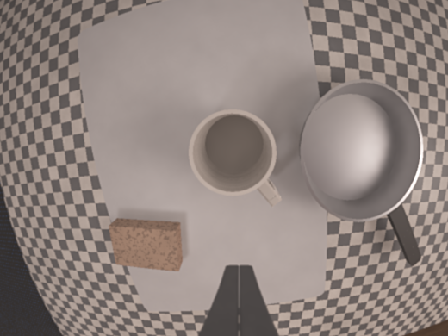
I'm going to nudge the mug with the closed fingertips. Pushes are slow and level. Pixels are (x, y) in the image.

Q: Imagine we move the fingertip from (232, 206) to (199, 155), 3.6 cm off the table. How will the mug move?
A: It slides, and turns clockwise by about 35° (seen from above).
